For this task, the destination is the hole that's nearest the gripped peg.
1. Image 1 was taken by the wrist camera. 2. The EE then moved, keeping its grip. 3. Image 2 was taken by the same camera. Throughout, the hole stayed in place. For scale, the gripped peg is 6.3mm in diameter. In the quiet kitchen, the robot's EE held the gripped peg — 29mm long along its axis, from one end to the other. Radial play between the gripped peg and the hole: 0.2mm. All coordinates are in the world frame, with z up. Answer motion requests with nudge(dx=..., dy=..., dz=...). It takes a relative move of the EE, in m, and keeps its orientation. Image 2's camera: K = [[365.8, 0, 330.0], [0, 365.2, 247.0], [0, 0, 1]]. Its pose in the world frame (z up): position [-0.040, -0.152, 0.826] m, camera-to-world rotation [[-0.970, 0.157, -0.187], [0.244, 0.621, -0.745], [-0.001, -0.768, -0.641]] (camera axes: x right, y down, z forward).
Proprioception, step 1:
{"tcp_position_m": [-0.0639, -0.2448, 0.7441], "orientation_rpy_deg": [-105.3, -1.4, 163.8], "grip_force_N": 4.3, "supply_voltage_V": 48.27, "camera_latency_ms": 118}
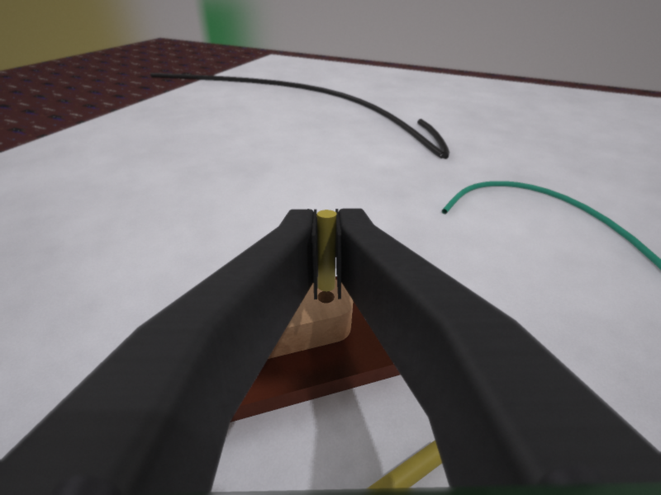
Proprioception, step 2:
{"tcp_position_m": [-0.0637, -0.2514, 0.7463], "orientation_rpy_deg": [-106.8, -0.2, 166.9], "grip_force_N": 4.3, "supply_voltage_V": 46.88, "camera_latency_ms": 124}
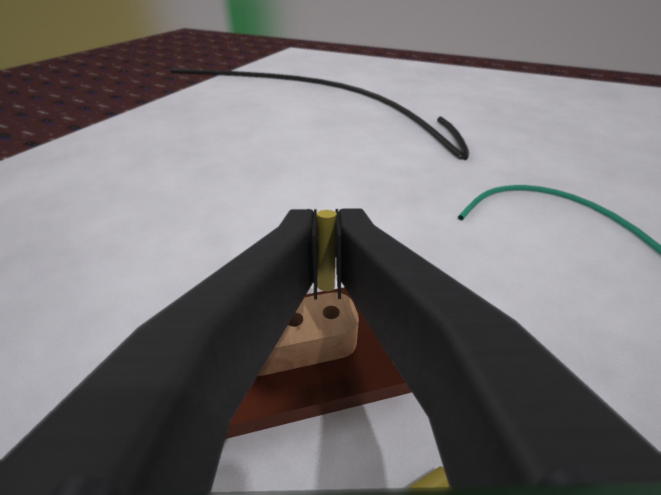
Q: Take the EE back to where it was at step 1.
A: nudge(dx=-0.0002, dy=0.0066, dz=-0.0022)
